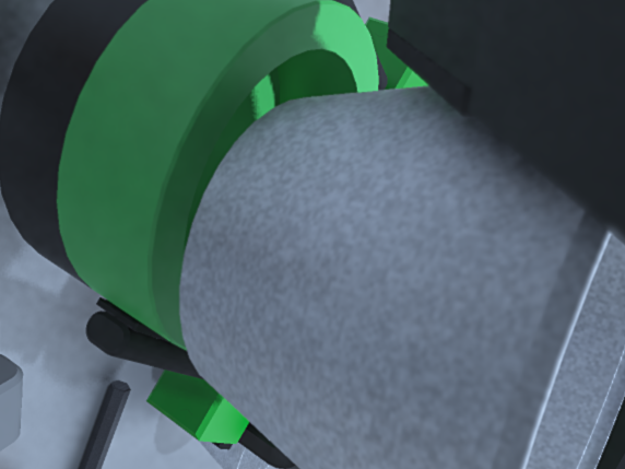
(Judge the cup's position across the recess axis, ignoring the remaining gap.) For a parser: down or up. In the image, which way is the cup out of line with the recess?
down
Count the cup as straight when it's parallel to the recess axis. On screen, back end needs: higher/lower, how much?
Lower, 8°
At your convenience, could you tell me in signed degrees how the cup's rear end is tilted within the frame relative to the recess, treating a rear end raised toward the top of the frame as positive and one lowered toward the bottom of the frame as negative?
+8°
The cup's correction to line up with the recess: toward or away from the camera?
Away
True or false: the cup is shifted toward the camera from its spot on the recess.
True
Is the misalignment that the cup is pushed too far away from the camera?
No
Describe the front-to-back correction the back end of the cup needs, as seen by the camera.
Leaning away from the camera
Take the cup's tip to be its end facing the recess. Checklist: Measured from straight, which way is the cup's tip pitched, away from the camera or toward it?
The tip is pitched 7° away from the camera.
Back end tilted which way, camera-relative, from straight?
Toward the camera.
